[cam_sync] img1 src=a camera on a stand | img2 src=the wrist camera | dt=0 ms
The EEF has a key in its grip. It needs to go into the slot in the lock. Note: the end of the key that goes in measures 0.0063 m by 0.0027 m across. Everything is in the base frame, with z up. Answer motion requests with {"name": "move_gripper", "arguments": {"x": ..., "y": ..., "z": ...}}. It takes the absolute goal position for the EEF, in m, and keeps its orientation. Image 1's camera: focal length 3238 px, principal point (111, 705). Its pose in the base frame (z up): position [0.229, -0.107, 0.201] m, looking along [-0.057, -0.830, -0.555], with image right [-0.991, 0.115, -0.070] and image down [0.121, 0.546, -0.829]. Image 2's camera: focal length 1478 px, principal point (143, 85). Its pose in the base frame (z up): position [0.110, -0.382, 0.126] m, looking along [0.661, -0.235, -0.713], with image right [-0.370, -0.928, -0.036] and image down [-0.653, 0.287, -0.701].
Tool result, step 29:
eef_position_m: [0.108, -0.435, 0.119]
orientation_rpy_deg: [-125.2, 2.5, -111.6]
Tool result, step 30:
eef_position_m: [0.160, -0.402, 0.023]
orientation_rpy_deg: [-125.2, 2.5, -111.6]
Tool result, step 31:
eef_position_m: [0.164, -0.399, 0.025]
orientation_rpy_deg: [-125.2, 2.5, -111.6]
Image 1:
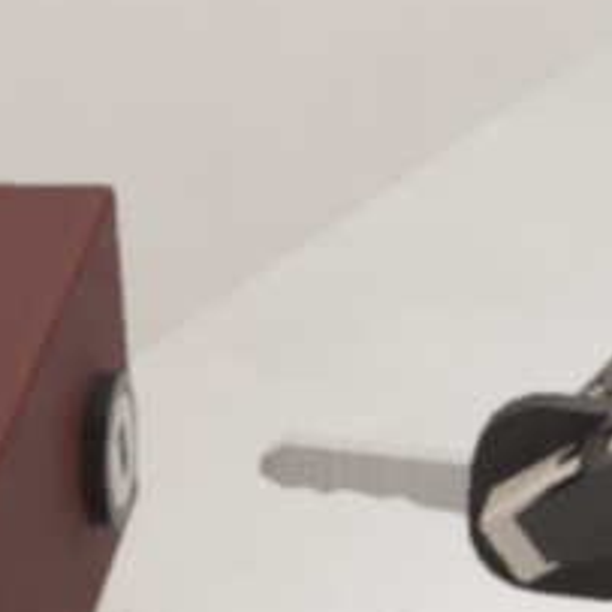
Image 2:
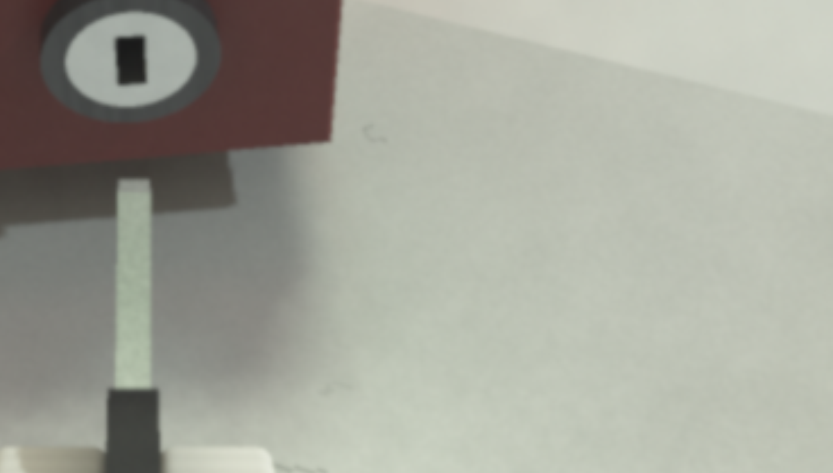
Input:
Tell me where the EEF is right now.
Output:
[0.164, -0.399, 0.025]
